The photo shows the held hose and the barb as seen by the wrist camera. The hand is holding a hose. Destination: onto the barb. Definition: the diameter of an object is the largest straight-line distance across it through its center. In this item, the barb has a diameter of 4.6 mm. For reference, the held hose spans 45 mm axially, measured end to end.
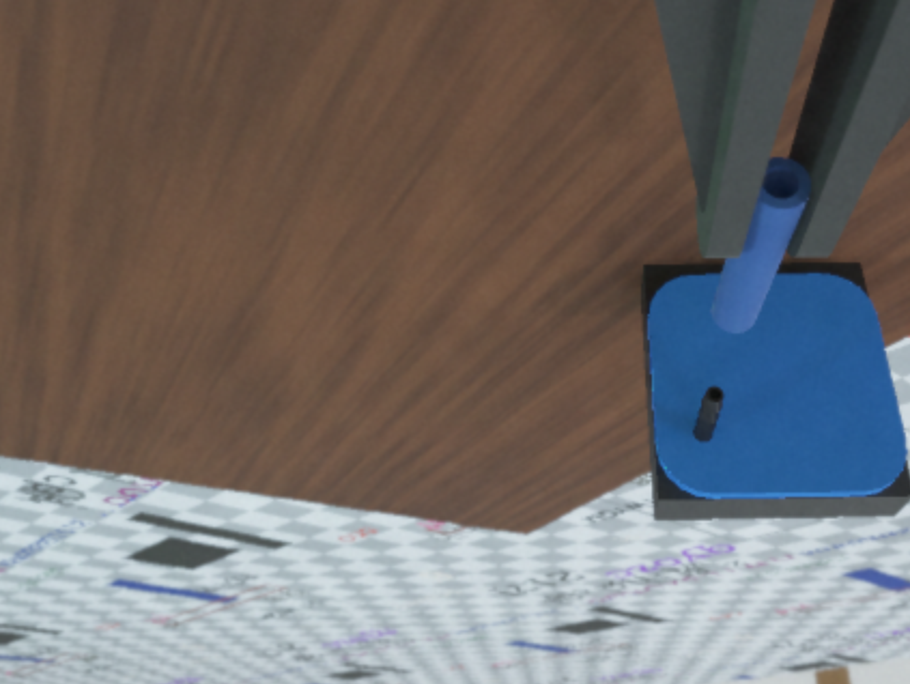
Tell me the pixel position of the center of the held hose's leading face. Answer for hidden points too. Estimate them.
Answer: [733, 312]

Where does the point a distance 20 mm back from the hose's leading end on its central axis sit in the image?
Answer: [751, 264]

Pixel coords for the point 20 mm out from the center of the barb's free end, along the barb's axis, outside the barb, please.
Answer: [728, 349]

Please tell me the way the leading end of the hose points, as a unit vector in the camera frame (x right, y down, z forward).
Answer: [0.00, 0.47, 0.88]

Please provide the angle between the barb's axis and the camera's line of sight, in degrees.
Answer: 25.6

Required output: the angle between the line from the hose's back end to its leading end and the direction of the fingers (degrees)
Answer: 7.1

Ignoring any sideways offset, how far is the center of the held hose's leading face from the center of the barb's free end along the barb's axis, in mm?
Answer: 29.2 mm

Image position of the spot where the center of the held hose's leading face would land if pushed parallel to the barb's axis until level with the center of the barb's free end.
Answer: [713, 382]

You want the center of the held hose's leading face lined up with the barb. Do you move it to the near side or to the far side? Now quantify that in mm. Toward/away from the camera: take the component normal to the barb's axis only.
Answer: 2.5 mm to the near side

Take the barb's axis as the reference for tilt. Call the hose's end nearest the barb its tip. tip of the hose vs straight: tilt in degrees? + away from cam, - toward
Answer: +6.9°

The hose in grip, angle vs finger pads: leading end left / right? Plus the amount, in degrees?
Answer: 1.1° right

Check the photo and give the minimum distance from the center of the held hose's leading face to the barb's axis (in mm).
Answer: 2.6
